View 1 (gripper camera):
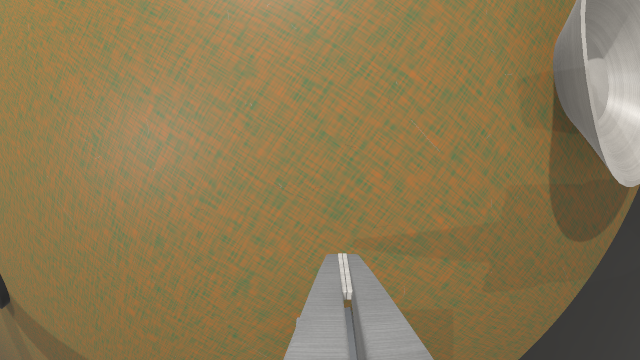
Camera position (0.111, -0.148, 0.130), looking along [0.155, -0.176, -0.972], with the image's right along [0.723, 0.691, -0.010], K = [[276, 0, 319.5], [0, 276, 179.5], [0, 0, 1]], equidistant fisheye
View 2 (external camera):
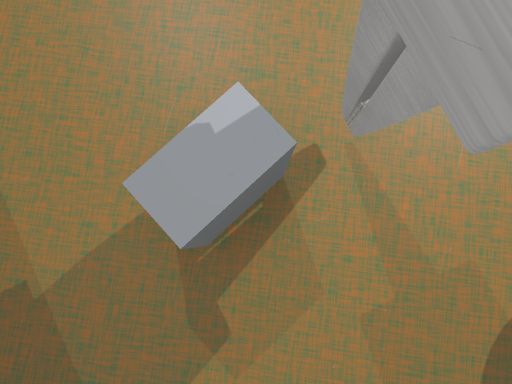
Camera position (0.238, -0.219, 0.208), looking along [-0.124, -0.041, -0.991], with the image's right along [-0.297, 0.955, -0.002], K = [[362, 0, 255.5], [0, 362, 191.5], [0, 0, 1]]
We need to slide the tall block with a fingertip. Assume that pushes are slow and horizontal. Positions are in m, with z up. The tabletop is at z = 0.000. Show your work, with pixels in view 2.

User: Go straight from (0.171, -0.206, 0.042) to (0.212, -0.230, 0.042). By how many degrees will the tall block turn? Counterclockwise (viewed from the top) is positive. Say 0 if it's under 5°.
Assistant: Center of mass: (219, 178)
Path: (325, 111) to (250, 179)
Looking along the push, its line passes 0.011 m left of the center of mass.
Pushing on the left turns it clockwise.
Answer: -19
